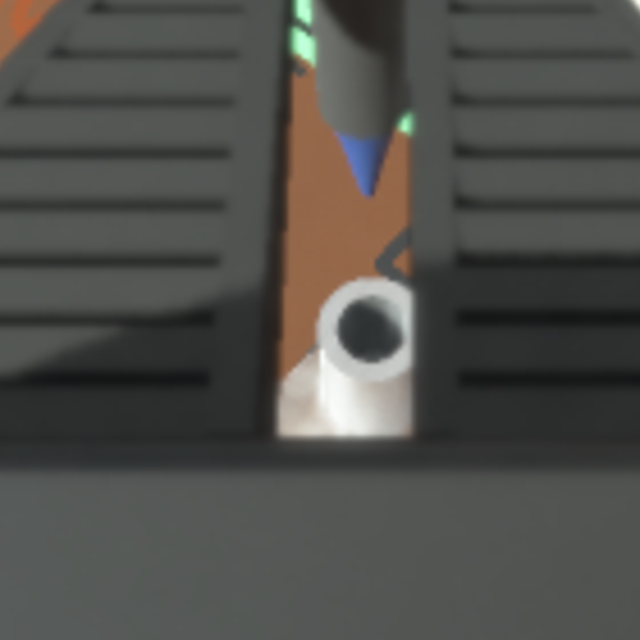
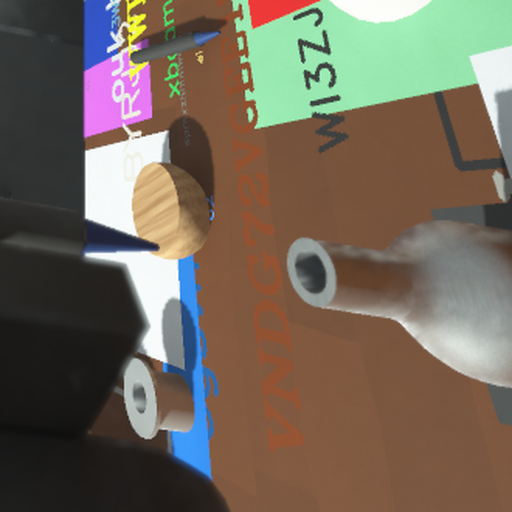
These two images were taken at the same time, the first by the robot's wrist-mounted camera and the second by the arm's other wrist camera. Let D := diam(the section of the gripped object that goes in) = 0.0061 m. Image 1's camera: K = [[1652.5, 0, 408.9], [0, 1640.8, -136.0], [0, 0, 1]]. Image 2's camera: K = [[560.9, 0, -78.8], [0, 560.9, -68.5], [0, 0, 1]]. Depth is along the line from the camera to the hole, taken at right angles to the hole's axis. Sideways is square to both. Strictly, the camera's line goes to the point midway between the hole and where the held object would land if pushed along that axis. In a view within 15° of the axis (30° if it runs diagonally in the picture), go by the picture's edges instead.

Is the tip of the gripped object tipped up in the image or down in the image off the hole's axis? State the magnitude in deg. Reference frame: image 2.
0°

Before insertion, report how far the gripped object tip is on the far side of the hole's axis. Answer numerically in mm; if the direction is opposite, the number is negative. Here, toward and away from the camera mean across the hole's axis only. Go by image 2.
-0.6

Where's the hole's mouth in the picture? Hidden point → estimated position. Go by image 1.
(371, 328)

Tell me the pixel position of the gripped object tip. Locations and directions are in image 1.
(368, 191)

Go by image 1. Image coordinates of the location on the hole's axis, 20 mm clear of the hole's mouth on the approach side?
(368, 246)

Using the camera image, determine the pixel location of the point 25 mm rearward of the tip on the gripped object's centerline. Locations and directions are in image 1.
(362, 44)

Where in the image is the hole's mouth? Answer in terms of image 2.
(310, 271)

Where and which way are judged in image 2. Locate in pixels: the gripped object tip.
(157, 247)

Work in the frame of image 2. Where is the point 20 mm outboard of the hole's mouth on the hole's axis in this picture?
(216, 255)

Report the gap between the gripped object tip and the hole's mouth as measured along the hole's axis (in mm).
32.6 mm

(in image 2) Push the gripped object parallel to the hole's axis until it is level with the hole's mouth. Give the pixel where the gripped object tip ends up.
(312, 273)

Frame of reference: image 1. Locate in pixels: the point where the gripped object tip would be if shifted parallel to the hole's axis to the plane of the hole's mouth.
(374, 333)
